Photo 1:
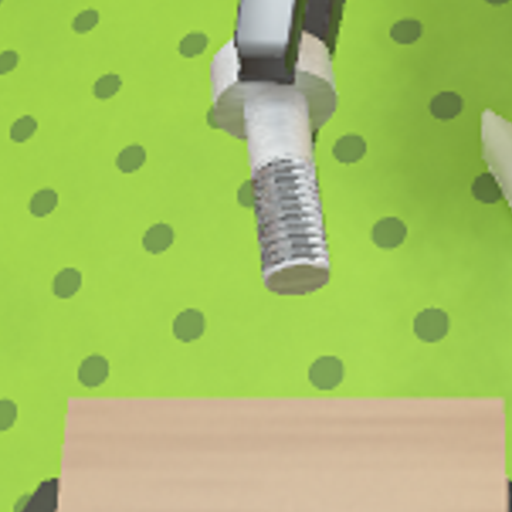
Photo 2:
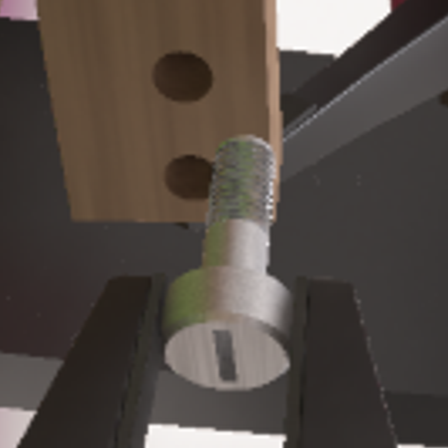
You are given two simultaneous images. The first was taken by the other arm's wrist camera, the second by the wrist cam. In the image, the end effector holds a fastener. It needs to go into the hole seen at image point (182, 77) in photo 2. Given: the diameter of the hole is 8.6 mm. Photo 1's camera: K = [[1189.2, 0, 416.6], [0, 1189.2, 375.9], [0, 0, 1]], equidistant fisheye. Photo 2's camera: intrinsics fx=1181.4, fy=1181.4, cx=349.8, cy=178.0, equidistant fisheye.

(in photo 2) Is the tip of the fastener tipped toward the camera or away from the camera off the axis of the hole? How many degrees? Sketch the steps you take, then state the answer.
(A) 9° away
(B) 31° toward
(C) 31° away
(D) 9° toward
Tip at [245, 155]
30 mm back along its center line: [226, 347]
If it were straight, that would be at [223, 319]
The difference has a component of 29.3 px away from the camera
At about 6.23 px/mm, that's 29.3 / 6.23 = 4.7 mm
Its rear end leans asin(4.7 / 30) = 9° that way, so its tip points toward the camera
So: D

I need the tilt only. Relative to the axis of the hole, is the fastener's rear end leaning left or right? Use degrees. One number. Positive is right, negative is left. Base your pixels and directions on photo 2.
2

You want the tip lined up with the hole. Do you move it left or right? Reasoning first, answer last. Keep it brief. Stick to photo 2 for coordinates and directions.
Tip at [245, 155], hole at [182, 77]
Gap along the axis ≈ 15.0 mm
Pushed straight in, it lands at [254, 91]
Its miss has a component of 72.7 px right
Scale that way ≈ 7.17 px/mm
Offset = 72.7 / 7.17 = 10.1 mm
So: left

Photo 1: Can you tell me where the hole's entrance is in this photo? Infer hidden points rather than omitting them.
[319, 436]

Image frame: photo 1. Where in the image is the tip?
[297, 280]

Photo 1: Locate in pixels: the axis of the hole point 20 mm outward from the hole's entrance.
[325, 281]

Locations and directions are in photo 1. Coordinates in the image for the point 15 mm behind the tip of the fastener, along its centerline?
[283, 169]

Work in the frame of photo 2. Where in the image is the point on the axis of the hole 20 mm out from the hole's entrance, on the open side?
[162, 164]

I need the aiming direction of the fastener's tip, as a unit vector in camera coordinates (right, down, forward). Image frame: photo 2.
[0.01, -0.73, 0.68]

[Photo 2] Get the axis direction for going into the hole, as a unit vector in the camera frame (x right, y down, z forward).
[0.01, -0.62, 0.79]

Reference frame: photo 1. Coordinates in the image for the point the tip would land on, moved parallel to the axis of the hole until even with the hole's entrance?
[292, 404]
